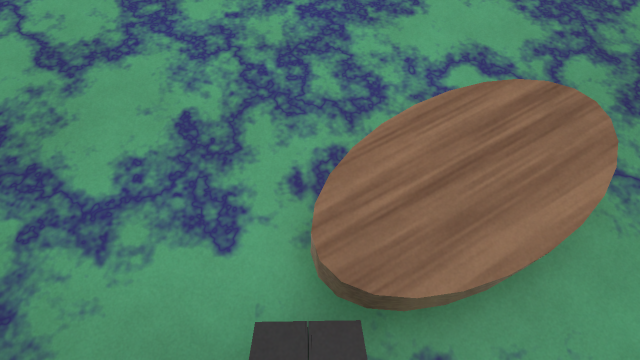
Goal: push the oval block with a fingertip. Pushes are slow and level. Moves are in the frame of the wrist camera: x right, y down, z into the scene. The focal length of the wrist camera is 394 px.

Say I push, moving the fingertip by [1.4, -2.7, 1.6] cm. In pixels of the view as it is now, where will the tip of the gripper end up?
[354, 239]

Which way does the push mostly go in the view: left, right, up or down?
up

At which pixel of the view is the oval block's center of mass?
[466, 183]

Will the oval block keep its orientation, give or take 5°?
No.
